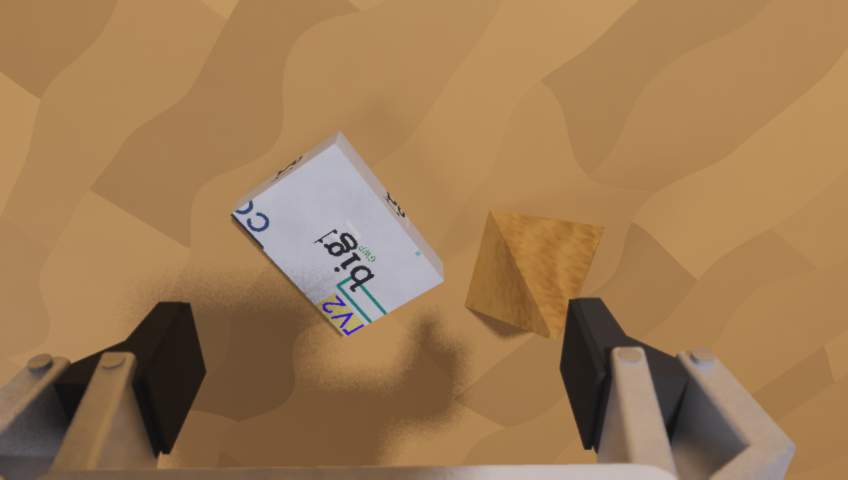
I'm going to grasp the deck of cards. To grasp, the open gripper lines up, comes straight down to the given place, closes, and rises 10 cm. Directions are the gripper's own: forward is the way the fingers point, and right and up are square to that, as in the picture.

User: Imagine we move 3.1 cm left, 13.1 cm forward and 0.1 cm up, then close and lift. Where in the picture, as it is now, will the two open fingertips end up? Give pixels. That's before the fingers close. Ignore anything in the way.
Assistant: (221, 151) and (431, 149)

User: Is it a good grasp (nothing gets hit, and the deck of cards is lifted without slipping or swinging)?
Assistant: No.

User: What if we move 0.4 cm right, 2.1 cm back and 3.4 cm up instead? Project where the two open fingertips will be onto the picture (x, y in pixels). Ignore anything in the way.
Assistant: (153, 267) and (625, 262)

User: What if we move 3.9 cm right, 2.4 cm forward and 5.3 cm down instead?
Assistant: (368, 418) and (647, 415)

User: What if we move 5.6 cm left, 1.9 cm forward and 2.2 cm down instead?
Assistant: (45, 358) and (356, 355)

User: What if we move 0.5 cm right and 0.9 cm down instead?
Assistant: (225, 365) and (579, 361)

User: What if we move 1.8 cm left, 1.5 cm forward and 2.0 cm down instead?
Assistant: (167, 359) and (484, 355)

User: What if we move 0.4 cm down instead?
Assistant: (202, 351) and (561, 347)

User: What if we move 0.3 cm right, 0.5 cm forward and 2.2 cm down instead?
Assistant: (229, 387) and (561, 384)

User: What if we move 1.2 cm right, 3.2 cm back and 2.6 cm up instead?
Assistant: (182, 334) and (678, 329)
